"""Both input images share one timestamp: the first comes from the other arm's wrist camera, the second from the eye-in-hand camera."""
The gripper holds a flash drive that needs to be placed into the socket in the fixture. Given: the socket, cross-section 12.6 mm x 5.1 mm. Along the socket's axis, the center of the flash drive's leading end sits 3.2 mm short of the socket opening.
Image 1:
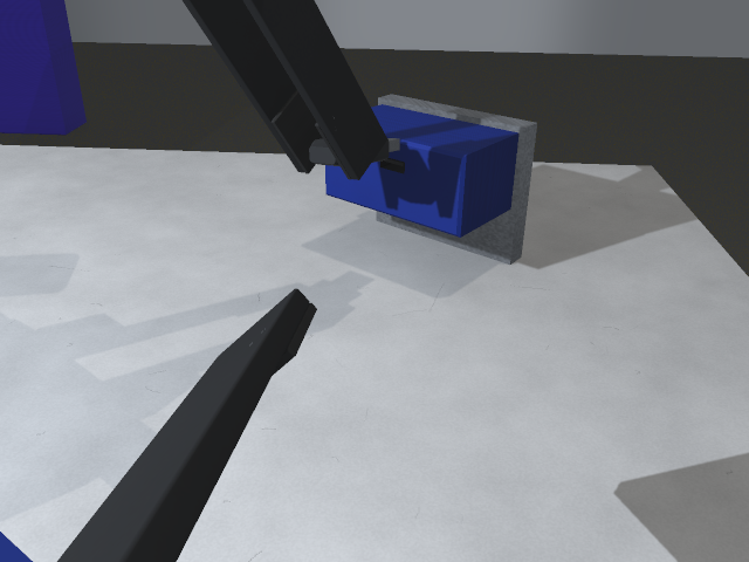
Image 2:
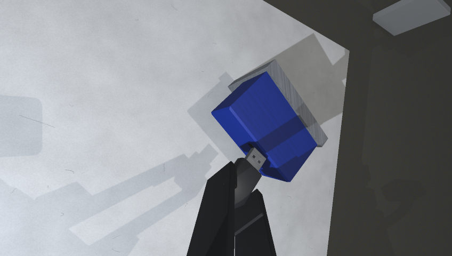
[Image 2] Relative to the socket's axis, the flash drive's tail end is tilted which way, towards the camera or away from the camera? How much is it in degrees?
Towards, 5°
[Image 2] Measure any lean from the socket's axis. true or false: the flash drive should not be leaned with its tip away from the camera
true
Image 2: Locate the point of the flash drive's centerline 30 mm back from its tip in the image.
[235, 188]
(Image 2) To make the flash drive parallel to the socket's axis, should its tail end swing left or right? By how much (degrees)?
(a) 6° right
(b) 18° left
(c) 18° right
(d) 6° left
d
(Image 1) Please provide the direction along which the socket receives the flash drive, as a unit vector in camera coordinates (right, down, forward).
[0.63, -0.35, 0.69]
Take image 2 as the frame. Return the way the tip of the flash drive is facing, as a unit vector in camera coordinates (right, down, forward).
[0.57, -0.69, 0.45]
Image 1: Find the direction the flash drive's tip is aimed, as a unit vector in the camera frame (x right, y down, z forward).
[0.59, -0.25, 0.77]
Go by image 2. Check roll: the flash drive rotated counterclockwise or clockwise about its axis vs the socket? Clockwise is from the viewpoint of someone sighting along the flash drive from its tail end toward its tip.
Counterclockwise
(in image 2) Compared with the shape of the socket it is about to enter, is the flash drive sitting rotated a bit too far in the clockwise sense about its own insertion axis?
No
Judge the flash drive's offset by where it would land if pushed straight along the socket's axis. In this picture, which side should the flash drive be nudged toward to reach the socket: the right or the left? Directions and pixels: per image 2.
It should be nudged toward the left.
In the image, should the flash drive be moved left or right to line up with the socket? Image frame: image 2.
Left
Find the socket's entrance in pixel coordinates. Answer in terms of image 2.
[254, 149]
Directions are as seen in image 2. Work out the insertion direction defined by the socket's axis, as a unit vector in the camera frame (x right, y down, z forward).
[0.66, -0.66, 0.35]
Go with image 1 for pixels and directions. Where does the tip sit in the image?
[387, 143]
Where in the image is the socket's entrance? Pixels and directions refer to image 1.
[392, 164]
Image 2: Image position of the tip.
[258, 153]
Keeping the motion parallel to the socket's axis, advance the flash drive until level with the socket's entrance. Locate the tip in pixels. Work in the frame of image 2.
[261, 150]
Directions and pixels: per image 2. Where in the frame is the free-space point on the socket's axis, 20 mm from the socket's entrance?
[236, 169]
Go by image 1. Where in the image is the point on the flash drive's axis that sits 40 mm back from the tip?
[322, 155]
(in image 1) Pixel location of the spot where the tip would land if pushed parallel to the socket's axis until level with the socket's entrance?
[392, 141]
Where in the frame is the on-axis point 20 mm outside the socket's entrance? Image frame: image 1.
[360, 177]
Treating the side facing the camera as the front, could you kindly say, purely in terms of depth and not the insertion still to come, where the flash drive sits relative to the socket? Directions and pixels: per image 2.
In front of it
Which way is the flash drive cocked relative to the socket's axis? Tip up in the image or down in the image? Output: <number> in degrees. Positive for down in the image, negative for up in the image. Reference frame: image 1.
5
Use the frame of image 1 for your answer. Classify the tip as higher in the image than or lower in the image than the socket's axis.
Higher
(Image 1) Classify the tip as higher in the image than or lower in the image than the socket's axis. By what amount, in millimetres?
Higher, 8.6 mm
